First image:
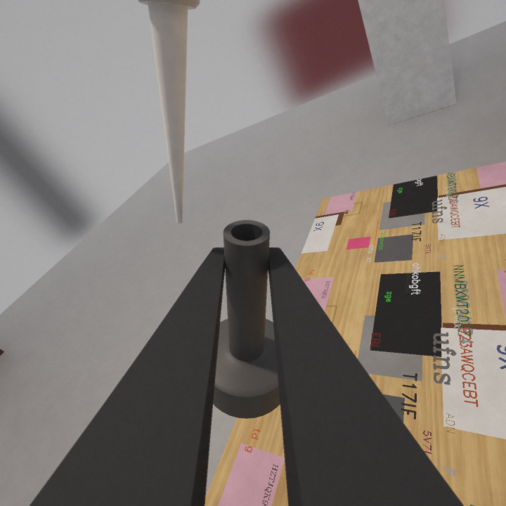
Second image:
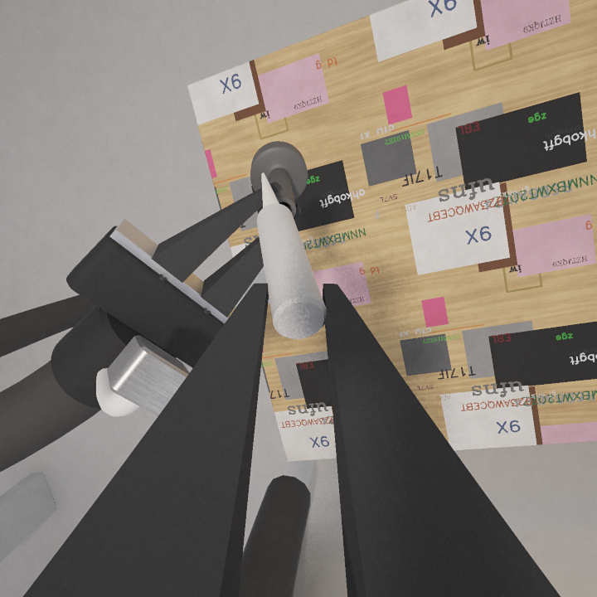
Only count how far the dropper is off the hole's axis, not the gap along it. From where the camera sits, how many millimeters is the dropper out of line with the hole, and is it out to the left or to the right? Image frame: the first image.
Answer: 20.4 mm, to the left

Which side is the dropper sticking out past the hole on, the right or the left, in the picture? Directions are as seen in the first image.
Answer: left

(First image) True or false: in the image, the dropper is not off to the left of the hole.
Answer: False

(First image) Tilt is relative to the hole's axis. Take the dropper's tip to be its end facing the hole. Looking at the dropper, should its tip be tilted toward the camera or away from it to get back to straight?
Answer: away

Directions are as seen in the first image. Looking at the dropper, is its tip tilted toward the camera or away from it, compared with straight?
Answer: toward

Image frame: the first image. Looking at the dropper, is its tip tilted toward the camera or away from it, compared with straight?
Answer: toward

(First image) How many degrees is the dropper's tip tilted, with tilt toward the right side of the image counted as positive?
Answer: -4°

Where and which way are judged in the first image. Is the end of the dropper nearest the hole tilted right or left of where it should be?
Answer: left

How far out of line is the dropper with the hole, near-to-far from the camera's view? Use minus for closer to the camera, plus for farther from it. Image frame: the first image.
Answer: +8.0 mm

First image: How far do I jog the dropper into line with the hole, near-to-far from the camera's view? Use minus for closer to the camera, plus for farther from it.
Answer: -8.0 mm
